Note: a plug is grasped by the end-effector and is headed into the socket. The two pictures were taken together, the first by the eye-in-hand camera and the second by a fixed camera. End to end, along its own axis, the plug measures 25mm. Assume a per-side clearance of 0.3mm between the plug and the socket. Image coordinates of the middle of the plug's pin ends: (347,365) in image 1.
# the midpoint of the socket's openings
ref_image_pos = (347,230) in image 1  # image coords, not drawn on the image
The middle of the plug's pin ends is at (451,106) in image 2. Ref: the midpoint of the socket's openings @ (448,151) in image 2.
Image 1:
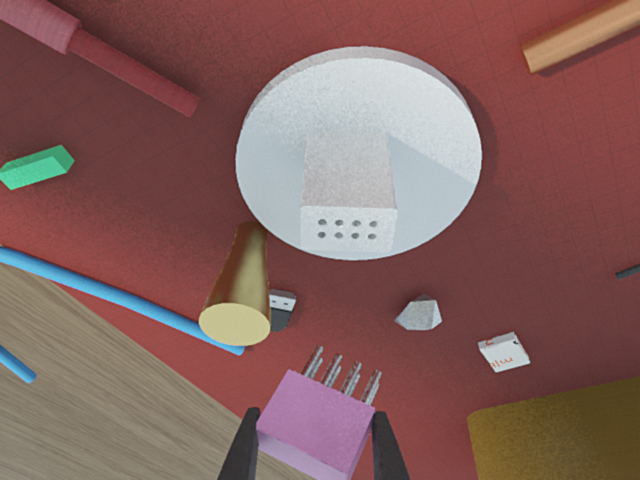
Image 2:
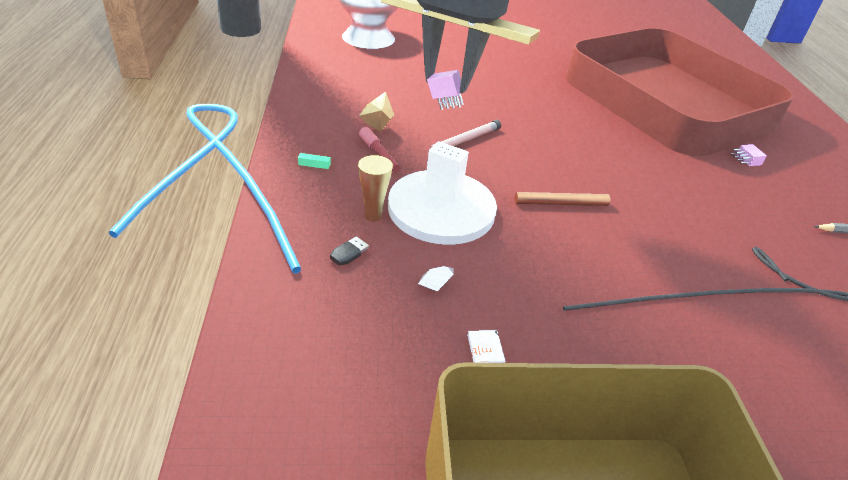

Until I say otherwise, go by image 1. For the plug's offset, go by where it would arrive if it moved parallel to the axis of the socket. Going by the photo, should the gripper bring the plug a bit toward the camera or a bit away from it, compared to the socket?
A bit toward the camera, 6 mm.
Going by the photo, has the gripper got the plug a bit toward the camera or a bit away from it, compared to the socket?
A bit away from the camera, 6 mm.
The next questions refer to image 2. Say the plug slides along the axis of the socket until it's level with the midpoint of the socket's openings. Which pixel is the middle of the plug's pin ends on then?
(445,154)
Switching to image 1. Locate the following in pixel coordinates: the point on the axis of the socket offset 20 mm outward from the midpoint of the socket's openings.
(348,280)
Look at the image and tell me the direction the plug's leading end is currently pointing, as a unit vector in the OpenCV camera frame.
[0.44, -0.63, 0.64]
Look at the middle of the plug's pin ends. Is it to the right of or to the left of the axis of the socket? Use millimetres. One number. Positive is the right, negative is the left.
0
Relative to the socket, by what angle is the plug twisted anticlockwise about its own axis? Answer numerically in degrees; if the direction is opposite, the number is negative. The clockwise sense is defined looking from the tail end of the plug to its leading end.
0
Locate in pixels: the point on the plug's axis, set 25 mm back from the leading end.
(300,459)
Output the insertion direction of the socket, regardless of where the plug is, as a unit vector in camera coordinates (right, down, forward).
[0.03, -0.69, 0.72]
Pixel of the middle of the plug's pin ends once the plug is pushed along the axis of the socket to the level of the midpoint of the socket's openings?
(346,244)
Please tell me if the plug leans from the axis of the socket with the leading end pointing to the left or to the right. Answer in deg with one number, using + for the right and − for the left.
24
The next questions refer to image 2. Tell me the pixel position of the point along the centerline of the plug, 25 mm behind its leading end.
(442,74)
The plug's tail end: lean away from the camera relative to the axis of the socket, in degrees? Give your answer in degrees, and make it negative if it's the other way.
8
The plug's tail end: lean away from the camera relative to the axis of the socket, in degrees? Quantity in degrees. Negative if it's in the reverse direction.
8
